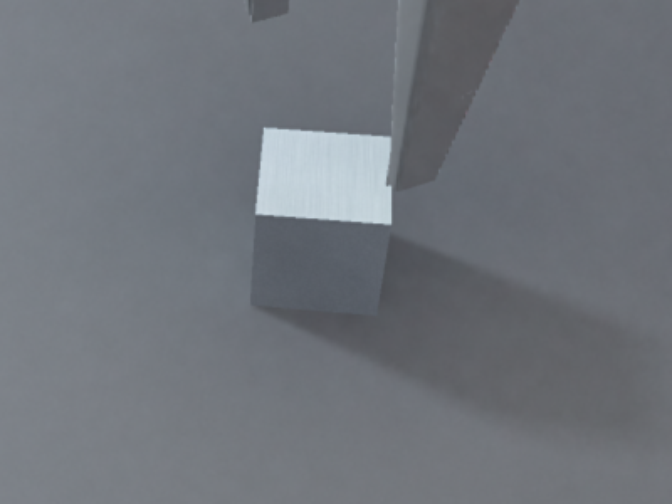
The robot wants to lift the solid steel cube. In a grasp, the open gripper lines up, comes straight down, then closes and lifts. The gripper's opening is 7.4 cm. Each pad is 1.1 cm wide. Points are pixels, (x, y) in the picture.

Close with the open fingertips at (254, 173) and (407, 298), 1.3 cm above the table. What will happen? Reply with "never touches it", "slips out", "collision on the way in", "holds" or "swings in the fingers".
holds
